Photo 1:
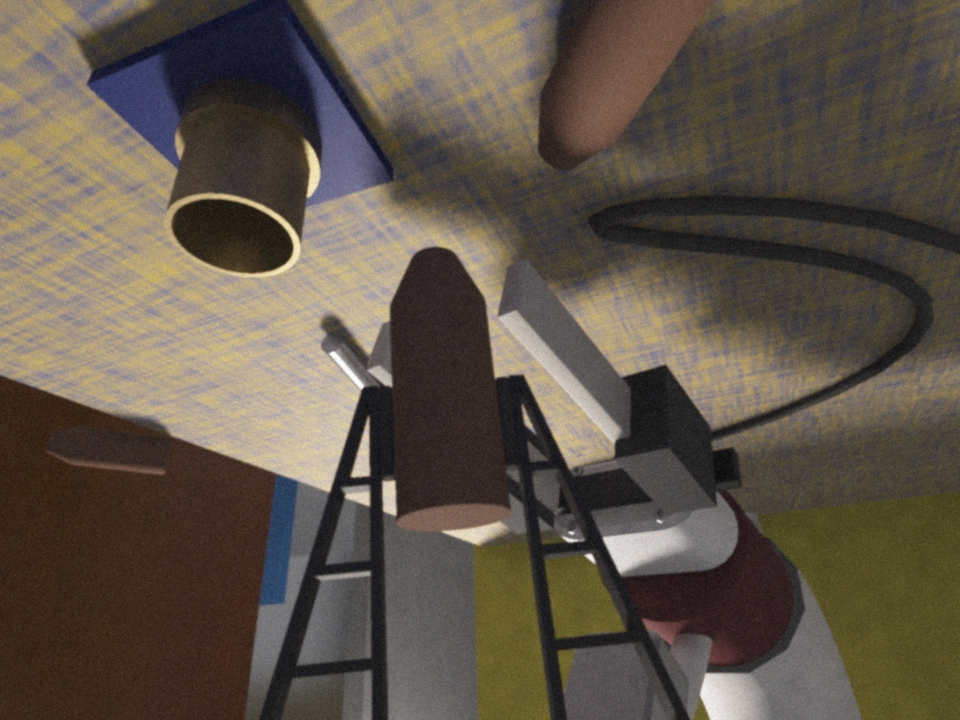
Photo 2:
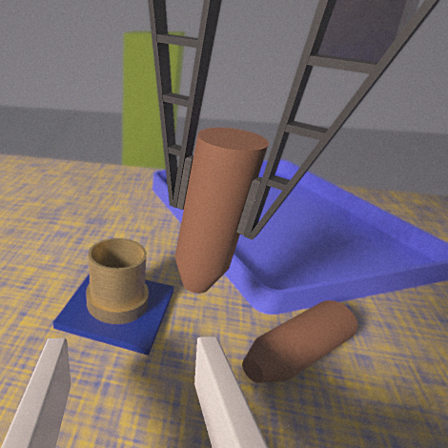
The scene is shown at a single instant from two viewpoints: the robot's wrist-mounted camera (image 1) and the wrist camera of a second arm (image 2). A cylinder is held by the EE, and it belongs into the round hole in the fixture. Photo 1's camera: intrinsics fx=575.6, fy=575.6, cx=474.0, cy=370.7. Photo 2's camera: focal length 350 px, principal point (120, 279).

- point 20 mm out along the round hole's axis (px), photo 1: (217, 324)
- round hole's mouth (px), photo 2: (117, 252)
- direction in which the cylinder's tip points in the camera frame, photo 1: [-0.09, -0.89, 0.44]
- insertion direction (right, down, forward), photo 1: [-0.03, -0.89, 0.45]
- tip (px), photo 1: (434, 261)
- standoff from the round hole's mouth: 4.5 mm
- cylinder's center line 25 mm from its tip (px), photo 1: (442, 371)

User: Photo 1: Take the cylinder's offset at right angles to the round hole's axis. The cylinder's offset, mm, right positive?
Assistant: 39.5 mm

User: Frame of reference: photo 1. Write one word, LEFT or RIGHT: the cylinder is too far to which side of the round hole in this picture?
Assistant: RIGHT
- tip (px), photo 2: (196, 284)
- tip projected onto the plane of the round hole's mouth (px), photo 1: (434, 244)
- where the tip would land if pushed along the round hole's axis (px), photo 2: (194, 293)
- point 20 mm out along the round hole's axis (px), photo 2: (117, 210)

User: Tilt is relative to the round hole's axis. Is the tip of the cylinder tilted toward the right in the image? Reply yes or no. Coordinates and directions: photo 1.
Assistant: no

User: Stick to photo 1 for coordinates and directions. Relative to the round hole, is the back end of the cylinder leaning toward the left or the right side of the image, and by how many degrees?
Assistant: Toward the right side, 4 degrees
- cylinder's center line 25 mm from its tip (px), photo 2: (210, 225)
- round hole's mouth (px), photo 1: (234, 239)

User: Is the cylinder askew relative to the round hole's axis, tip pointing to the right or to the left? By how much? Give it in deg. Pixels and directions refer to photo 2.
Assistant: 3° left

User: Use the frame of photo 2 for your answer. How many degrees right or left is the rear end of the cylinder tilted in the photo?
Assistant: 3° right.

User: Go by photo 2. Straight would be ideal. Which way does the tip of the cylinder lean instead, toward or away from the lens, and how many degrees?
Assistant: Away from the lens, 2°
